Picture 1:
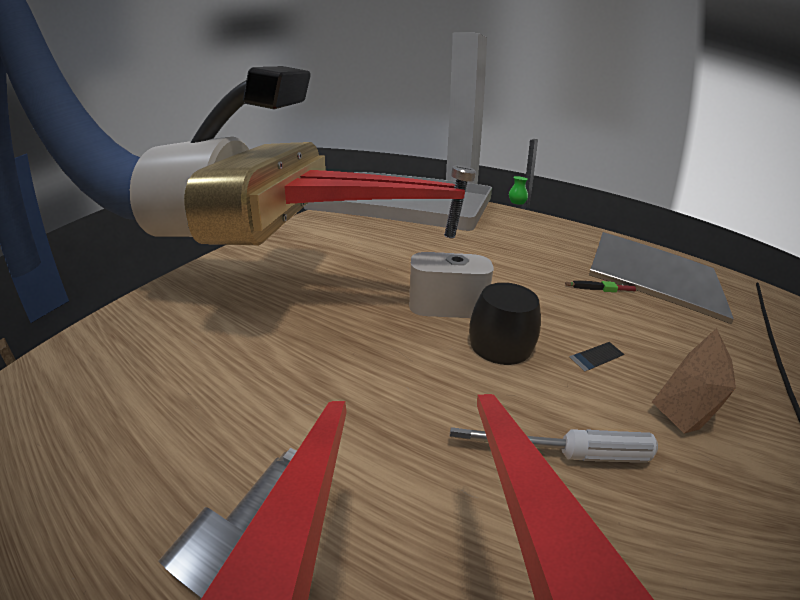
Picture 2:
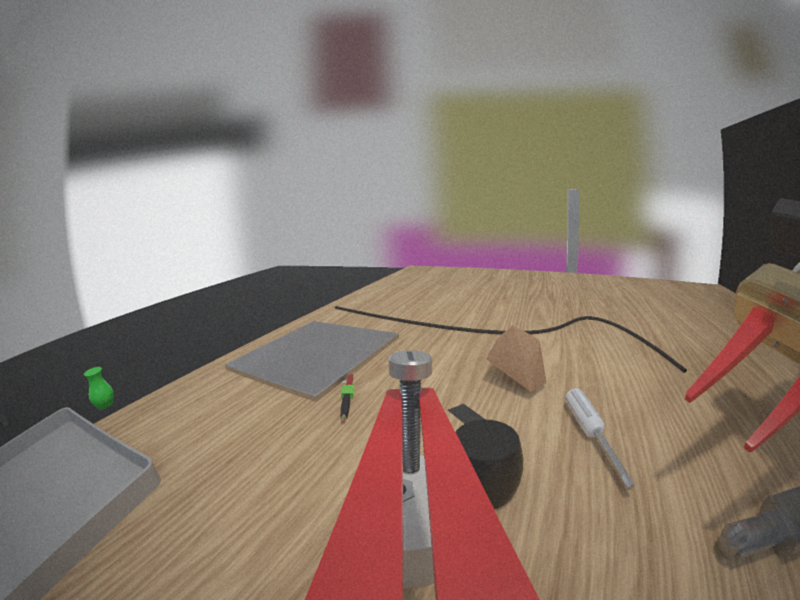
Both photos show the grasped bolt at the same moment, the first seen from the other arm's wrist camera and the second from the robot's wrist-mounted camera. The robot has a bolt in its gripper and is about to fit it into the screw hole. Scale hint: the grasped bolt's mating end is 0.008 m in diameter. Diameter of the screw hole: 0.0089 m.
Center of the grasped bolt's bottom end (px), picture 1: (449, 236)
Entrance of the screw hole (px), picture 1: (457, 259)
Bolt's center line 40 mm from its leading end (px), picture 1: (461, 180)
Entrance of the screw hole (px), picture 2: (396, 489)
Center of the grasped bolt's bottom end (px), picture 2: (410, 469)
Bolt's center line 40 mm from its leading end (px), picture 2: (410, 377)
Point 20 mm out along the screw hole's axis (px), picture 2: (393, 457)
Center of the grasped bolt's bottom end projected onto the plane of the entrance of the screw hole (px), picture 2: (411, 500)
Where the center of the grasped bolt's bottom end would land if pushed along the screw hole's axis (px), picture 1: (447, 262)

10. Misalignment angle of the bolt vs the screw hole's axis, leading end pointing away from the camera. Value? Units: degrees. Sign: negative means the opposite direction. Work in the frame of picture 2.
-7.4

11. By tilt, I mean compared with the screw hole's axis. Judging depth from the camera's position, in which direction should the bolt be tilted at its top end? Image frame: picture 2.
Toward the camera's position

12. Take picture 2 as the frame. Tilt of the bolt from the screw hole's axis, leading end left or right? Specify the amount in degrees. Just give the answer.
Left, 2.6 degrees

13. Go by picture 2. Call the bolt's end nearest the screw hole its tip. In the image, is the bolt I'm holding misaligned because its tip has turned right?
No

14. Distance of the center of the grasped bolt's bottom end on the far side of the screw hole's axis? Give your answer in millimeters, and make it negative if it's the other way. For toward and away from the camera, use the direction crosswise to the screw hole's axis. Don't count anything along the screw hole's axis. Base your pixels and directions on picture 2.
-7.4
